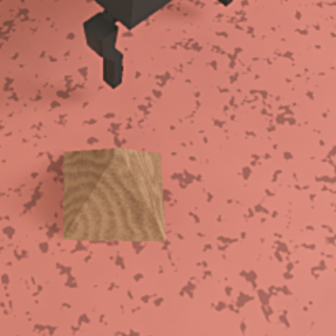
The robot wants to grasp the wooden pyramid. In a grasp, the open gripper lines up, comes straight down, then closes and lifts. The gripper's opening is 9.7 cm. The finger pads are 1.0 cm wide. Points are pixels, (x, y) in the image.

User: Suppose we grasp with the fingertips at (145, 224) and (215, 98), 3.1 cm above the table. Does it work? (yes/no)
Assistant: no
